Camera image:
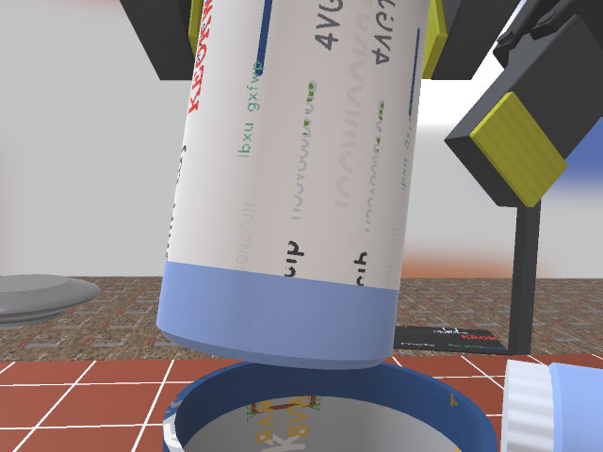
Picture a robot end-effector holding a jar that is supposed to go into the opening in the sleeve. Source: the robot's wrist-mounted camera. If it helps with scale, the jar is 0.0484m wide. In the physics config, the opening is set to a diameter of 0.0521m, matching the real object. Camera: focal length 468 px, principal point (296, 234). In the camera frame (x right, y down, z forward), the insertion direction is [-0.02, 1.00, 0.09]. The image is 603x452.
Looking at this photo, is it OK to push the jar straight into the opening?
Not yet. Swing the jar's tail end 6° left and 10° towards the camera, pivoting on its leading end. Move the jar 10.3 mm right and 15.7 mm towards the camera. Then slide it straight in.
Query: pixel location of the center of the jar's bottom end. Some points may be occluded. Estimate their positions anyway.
(274, 344)
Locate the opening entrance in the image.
(326, 408)
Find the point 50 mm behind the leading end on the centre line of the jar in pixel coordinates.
(303, 113)
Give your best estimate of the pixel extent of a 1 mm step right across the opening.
5.7
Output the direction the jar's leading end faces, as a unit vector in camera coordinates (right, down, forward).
[-0.12, 0.99, -0.09]
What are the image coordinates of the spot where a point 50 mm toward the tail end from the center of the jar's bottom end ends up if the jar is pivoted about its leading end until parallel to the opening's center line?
(278, 100)
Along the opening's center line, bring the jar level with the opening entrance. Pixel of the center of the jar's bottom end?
(273, 372)
